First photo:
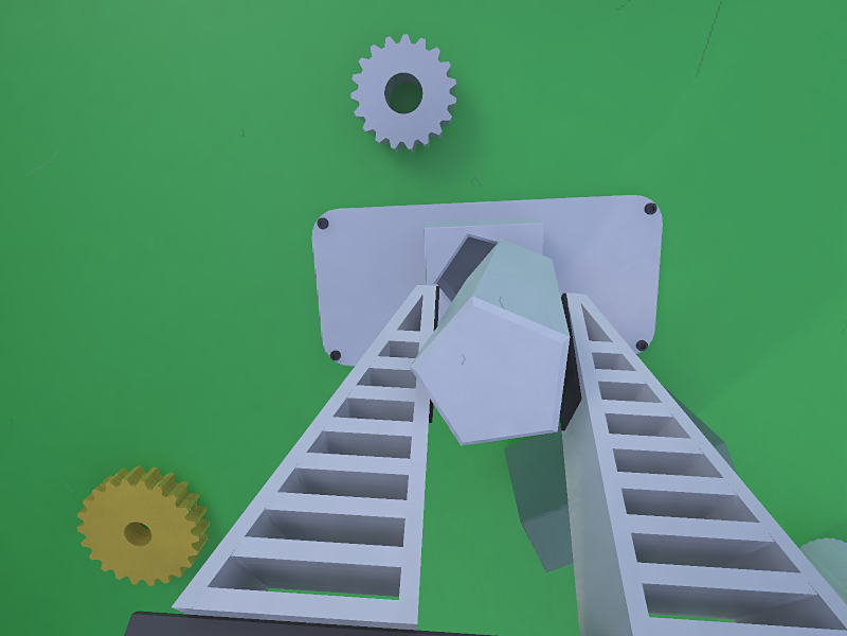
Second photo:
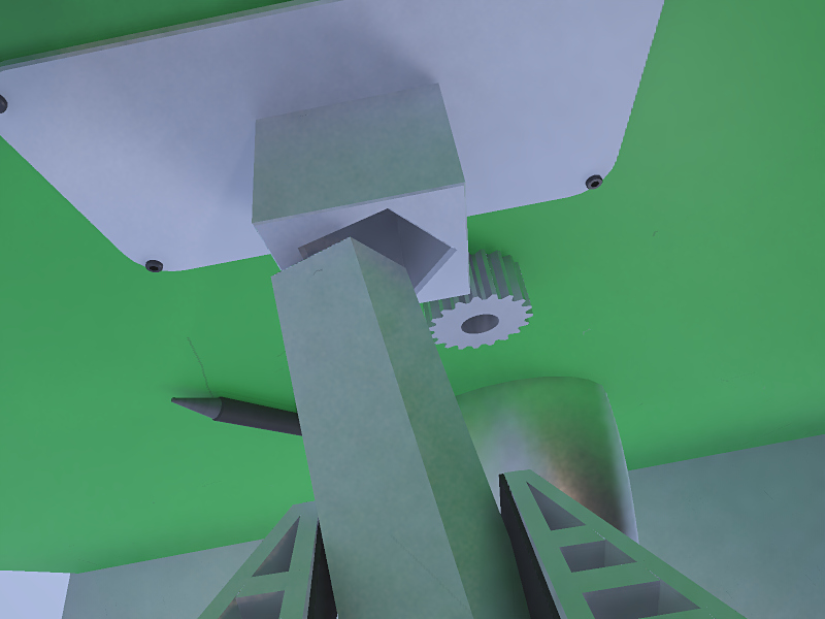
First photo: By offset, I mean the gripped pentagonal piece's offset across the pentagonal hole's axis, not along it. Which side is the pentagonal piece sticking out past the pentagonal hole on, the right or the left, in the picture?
right
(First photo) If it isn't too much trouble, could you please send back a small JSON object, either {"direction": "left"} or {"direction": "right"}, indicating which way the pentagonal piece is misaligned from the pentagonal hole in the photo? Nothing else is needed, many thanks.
{"direction": "right"}
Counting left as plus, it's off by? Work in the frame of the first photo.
-9.2 mm
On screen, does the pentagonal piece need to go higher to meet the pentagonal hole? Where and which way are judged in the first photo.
No
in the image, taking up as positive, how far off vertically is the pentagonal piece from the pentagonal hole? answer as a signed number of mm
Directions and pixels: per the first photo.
+0.6 mm
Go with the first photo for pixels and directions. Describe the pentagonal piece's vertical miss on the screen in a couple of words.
Too far up
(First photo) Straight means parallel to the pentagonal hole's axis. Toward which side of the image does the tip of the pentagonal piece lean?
Right
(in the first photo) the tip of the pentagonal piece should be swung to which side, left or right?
left
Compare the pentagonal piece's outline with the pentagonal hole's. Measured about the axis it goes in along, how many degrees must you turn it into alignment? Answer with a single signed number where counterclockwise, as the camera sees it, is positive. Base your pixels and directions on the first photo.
+5 degrees
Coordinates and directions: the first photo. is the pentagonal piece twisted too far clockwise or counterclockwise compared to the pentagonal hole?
clockwise
